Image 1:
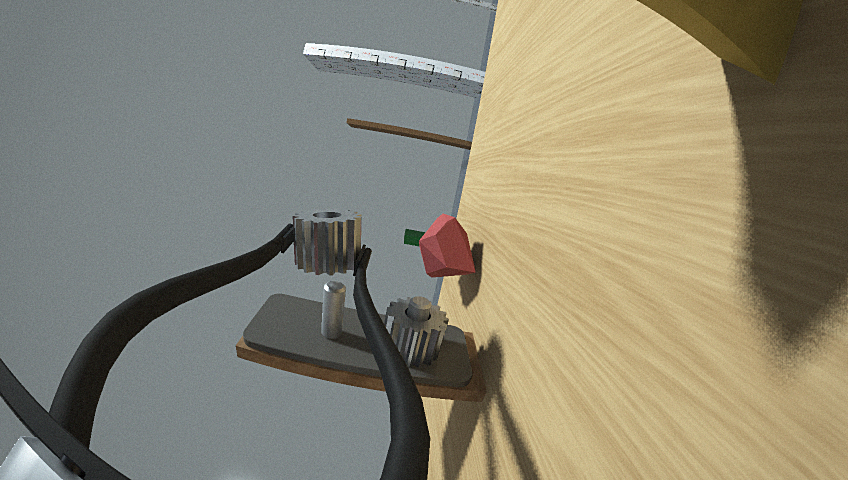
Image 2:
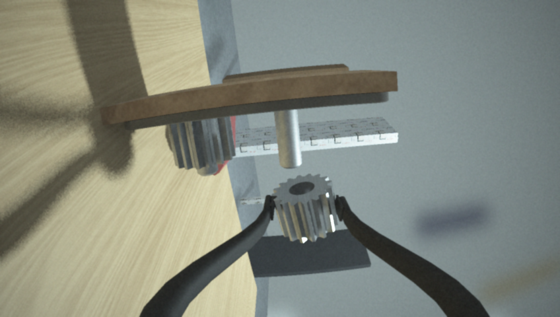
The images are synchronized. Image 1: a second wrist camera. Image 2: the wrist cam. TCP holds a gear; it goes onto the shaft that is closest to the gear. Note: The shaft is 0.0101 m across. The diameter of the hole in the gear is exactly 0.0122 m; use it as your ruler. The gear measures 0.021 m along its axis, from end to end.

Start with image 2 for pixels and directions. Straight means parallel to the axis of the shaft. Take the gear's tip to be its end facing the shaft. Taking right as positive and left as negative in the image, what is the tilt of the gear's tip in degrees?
-7°

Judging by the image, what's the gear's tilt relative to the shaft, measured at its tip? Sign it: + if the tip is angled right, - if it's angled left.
-7°

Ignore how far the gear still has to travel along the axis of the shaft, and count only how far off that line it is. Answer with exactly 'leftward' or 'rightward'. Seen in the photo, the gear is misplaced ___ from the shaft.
rightward

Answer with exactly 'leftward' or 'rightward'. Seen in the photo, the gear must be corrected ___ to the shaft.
leftward

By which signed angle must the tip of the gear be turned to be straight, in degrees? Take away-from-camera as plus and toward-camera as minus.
+4°

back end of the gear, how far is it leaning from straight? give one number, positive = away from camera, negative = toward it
+4°
